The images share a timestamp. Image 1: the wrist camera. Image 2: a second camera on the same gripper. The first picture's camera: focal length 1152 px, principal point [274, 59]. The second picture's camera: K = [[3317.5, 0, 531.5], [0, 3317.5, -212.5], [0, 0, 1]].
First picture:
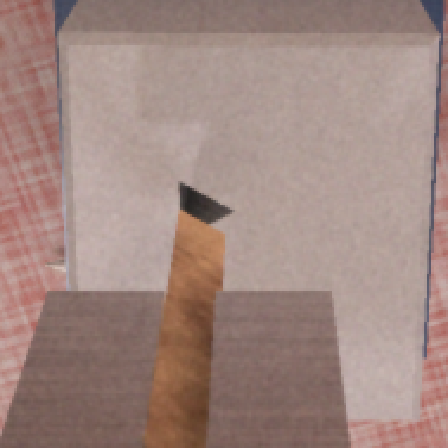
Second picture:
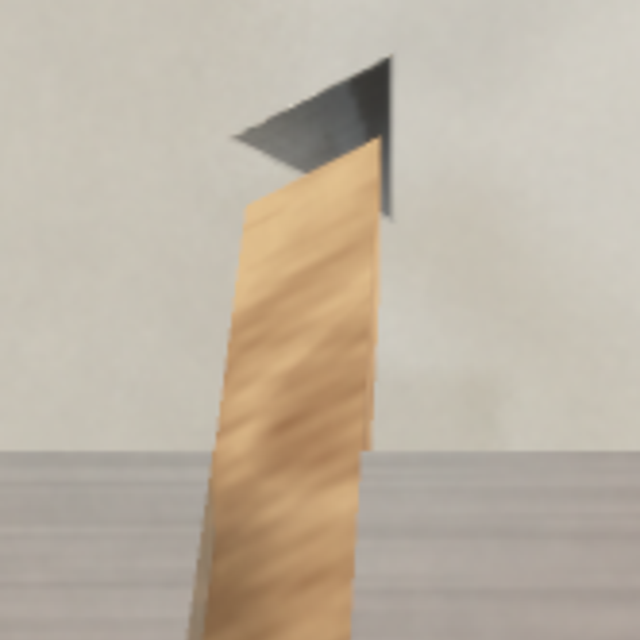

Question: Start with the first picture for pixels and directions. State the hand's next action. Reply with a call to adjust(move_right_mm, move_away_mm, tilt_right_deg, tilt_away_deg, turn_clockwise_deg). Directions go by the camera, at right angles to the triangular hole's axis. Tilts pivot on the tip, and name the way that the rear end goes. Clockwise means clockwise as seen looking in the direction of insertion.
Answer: adjust(0.1, -0.2, 0, 0, 0)
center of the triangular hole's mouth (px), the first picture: [197, 211]
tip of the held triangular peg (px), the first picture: [194, 234]
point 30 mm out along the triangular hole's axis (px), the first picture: [186, 311]
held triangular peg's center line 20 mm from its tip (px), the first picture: [187, 302]
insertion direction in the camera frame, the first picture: [-0.02, -0.28, 0.96]
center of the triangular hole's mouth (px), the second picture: [338, 139]
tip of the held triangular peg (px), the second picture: [335, 205]
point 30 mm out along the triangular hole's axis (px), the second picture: [312, 475]
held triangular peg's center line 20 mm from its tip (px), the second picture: [317, 434]
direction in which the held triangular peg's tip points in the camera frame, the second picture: [-0.02, -0.37, 0.93]
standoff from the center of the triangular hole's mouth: 7 mm
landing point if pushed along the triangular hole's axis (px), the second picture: [340, 135]
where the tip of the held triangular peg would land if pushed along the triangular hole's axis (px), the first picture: [197, 213]
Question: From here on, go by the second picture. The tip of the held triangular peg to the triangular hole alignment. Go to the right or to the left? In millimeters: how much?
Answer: 0 mm
